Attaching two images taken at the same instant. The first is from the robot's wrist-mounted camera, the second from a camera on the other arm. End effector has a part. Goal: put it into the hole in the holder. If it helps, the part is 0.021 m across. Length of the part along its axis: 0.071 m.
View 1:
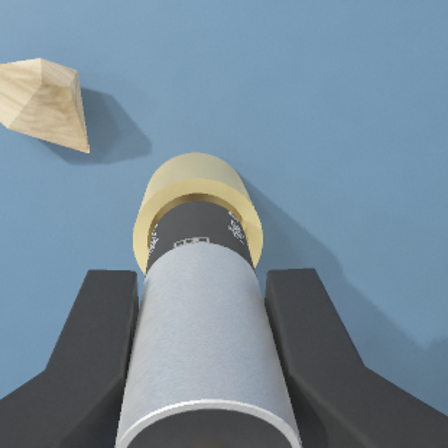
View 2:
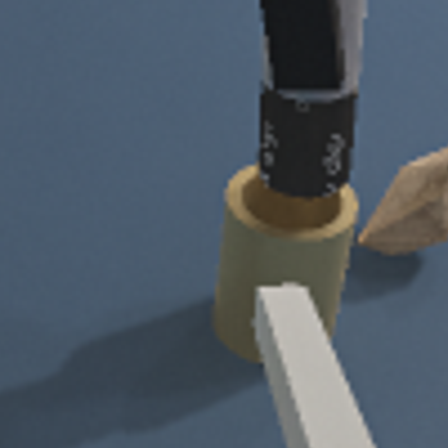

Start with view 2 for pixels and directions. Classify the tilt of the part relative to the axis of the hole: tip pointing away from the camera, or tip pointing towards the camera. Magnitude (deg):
0°

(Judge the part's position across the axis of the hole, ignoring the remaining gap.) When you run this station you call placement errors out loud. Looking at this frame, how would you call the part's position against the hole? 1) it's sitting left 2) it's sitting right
2

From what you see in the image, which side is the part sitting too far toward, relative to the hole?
The right

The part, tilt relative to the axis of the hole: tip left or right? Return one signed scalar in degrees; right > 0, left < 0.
4
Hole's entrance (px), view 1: [197, 241]
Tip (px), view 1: [198, 244]
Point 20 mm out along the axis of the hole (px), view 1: [199, 271]
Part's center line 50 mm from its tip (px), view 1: [204, 374]
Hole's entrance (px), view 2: [292, 198]
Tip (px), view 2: [303, 172]
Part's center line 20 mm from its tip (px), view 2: [309, 96]
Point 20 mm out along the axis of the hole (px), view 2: [302, 126]
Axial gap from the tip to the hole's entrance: 7.8 mm
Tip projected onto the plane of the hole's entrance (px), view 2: [299, 200]
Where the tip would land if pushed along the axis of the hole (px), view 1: [197, 234]
